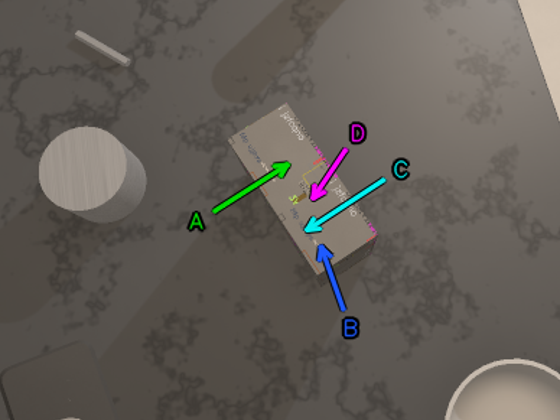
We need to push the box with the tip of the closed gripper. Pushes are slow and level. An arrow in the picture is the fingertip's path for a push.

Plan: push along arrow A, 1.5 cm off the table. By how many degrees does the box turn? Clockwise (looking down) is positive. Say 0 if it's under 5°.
36
